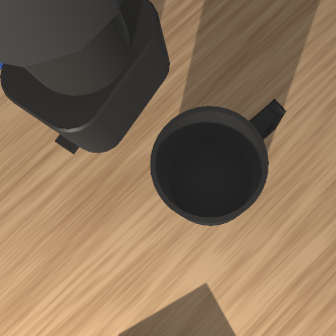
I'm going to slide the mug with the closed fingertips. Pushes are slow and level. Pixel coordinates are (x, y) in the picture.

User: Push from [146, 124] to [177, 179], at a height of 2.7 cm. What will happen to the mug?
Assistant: It slides, and turns counterclockwise by about 20° (seen from above).
